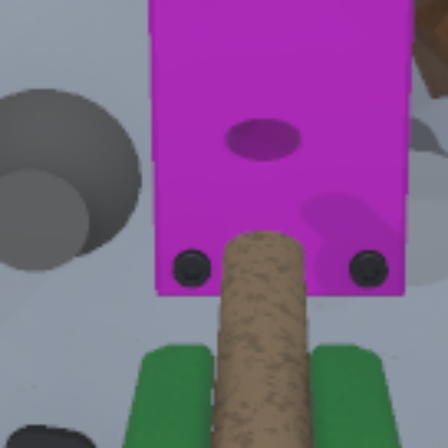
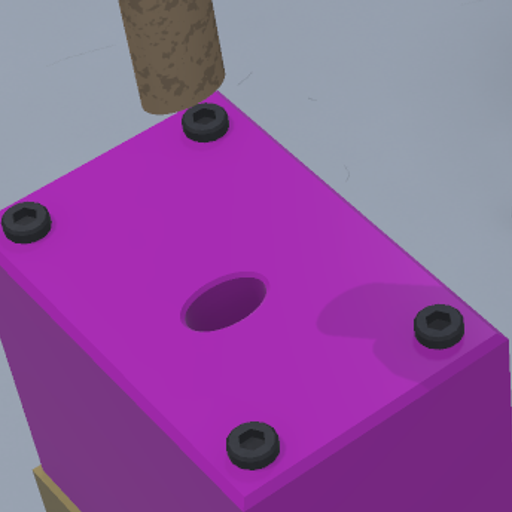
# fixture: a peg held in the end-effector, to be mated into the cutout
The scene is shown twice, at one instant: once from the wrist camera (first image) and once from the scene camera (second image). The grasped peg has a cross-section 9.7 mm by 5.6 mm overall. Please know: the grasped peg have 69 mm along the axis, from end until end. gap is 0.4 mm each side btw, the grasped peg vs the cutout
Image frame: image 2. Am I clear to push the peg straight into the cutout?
Yes. It's lined up and straight, so guide it straight in.
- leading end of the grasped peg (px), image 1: (263, 251)
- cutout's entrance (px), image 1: (263, 141)
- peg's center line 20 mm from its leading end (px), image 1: (262, 344)
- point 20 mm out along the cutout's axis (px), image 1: (263, 206)
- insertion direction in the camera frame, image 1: [0.01, -0.29, 0.96]
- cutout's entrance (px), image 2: (225, 301)
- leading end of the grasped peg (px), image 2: (183, 89)
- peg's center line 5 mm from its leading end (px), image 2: (176, 51)
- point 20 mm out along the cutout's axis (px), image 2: (200, 173)
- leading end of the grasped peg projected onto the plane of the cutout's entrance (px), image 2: (225, 301)
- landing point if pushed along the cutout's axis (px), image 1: (263, 141)
